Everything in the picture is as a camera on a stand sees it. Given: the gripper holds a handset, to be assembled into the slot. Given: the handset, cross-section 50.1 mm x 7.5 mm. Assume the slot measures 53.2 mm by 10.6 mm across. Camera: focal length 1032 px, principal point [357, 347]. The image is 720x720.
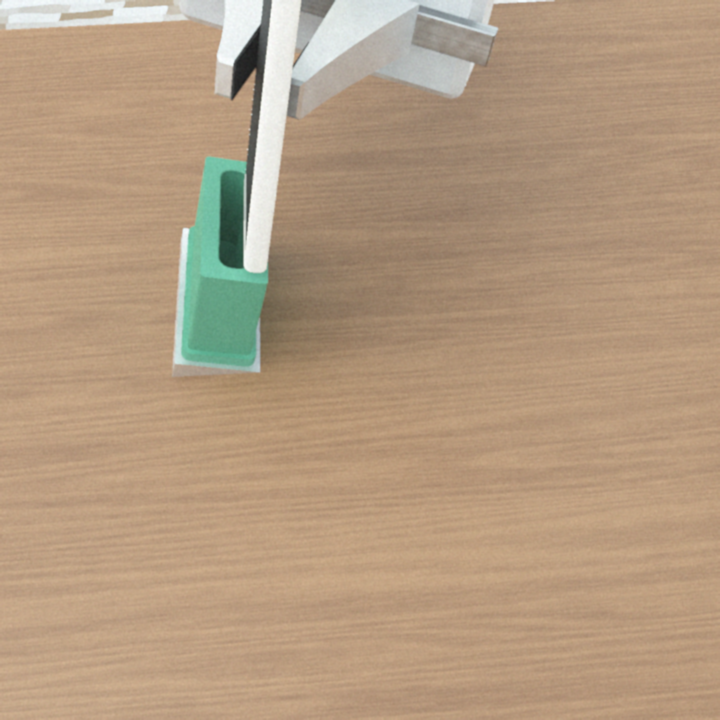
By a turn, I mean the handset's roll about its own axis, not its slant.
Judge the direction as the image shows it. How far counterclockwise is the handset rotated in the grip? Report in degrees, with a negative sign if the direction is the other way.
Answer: 21
